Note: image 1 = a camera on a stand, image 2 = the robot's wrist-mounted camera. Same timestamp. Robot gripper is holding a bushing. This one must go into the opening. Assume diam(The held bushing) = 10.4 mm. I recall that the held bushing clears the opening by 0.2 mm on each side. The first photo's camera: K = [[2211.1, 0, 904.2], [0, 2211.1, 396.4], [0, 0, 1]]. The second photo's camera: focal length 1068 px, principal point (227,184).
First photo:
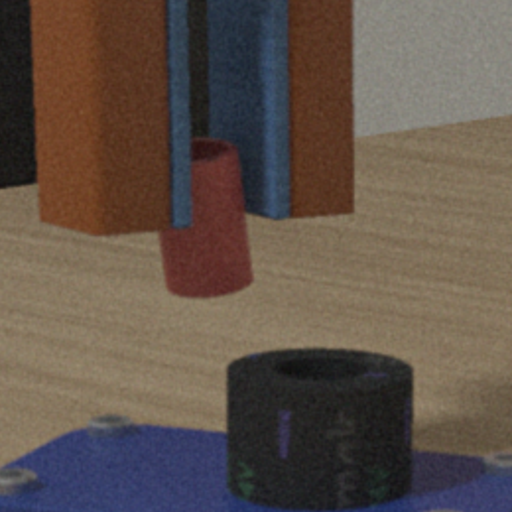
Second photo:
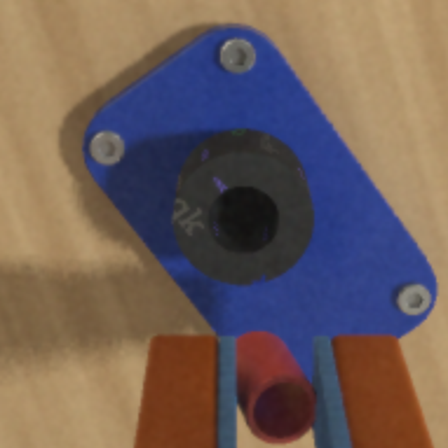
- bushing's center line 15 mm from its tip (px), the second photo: (279,404)
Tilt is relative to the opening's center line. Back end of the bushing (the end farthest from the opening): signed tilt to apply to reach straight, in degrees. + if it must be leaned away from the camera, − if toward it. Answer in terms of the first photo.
10°
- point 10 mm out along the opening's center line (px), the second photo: (244,243)
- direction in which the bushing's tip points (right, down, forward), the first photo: [0.00, 0.91, 0.42]
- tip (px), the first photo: (210,282)
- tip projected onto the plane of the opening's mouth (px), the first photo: (210,336)
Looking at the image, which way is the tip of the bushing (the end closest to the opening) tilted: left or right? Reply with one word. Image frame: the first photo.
right
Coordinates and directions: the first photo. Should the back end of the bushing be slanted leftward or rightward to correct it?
It should be slanted rightward.
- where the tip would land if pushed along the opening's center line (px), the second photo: (255,343)
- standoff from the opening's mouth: 6.9 mm
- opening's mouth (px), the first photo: (321,368)
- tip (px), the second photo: (256,363)
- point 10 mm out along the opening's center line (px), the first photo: (321,286)
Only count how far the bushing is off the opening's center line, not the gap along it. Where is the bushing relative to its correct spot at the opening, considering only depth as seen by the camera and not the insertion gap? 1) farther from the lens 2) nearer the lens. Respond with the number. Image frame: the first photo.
1
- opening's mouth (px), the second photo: (243,220)
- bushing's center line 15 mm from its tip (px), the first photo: (193,166)
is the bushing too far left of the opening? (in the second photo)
no
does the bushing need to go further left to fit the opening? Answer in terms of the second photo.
yes
